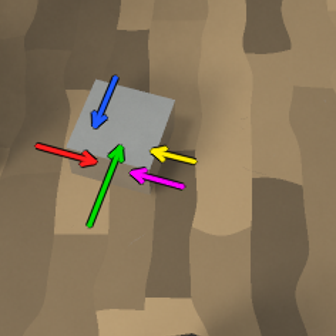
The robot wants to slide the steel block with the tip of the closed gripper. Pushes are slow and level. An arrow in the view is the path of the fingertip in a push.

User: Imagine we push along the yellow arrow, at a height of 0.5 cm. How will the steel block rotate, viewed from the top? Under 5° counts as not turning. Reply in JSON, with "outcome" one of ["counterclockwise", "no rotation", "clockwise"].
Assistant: {"outcome": "no rotation"}
